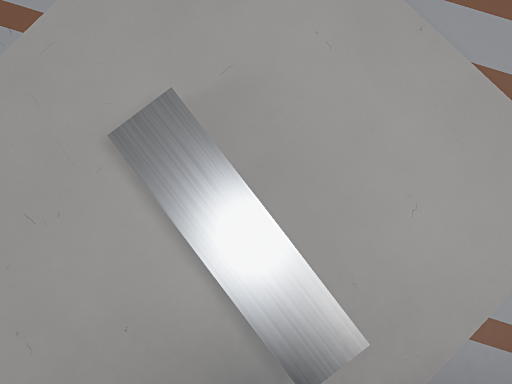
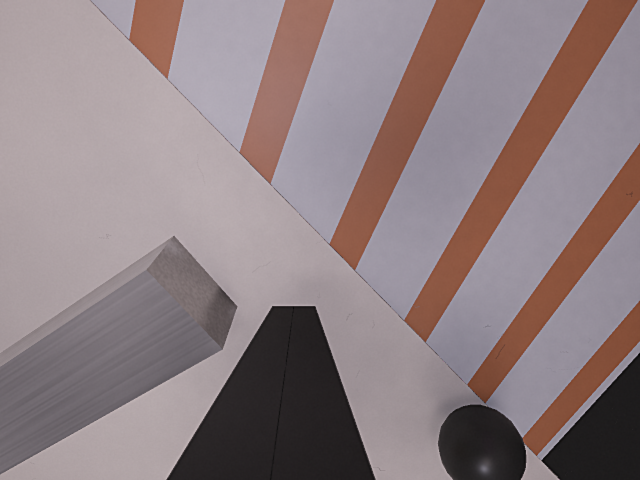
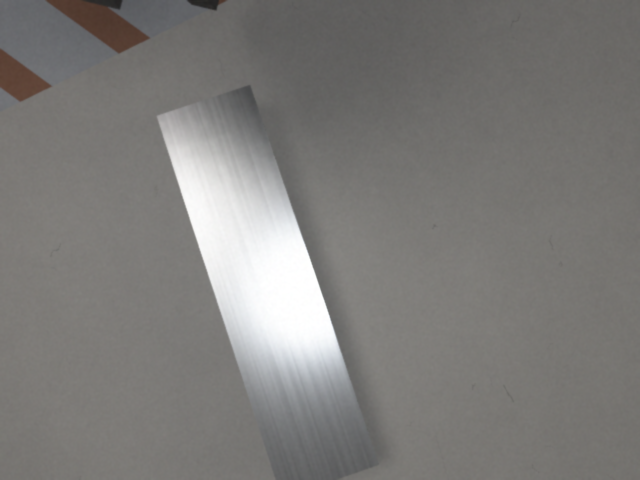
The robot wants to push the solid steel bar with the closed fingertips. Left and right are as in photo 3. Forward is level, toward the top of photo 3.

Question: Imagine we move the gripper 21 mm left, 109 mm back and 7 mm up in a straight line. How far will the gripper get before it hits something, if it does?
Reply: All the way
